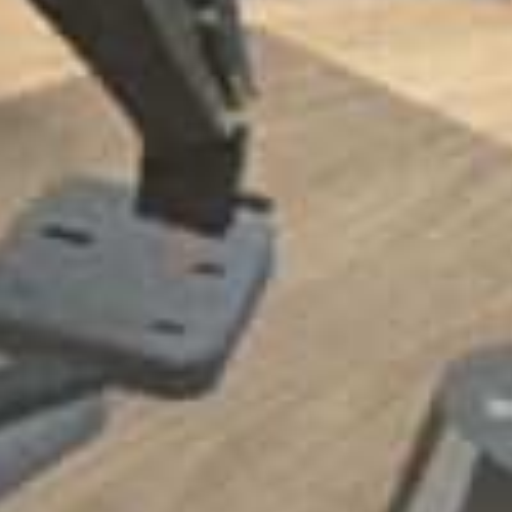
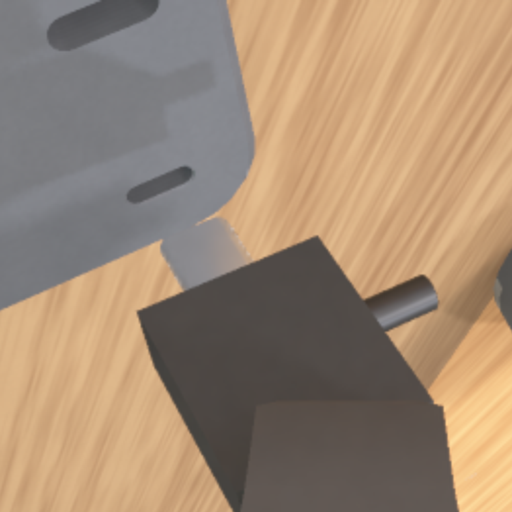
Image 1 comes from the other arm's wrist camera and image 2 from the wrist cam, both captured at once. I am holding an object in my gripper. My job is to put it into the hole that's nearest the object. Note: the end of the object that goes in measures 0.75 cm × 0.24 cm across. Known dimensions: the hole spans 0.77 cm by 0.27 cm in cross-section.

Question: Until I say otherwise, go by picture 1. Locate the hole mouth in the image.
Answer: (166, 326)
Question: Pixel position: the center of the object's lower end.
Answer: (178, 262)
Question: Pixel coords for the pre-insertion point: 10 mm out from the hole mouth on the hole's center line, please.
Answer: (169, 285)
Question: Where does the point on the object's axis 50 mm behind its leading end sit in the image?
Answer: (210, 26)
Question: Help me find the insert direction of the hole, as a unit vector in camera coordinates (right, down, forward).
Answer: [-0.04, 0.87, 0.50]
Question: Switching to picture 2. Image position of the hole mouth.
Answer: (160, 186)
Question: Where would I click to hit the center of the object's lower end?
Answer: (193, 235)
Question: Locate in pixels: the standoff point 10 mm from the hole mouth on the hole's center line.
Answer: (196, 253)
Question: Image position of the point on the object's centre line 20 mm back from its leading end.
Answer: (281, 378)
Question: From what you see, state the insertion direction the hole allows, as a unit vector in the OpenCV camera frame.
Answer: [-0.44, -0.80, 0.41]
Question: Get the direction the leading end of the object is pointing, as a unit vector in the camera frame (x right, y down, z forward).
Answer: [-0.47, -0.74, 0.48]
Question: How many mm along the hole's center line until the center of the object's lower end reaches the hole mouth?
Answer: 12.0 mm
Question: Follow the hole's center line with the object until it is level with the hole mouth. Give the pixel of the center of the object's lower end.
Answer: (148, 152)
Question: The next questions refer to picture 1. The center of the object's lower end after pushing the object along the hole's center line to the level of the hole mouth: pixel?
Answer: (175, 311)
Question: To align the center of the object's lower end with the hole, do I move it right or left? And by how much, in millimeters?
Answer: left, 1.5 mm
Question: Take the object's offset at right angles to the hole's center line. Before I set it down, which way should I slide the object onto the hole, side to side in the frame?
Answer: Left
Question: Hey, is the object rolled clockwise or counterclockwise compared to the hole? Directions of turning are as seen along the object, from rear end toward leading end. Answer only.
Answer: clockwise
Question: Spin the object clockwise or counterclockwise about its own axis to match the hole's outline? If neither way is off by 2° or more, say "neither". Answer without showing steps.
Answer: counterclockwise
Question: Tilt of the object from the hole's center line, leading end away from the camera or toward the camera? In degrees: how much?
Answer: toward, 4°
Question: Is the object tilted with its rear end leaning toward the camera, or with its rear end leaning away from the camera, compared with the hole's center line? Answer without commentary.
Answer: away
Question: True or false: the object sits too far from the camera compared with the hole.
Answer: True
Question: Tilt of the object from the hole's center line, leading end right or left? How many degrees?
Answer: left, 3°
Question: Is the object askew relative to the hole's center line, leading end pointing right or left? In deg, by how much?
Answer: left, 3°
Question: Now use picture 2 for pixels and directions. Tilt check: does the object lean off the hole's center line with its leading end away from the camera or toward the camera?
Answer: away
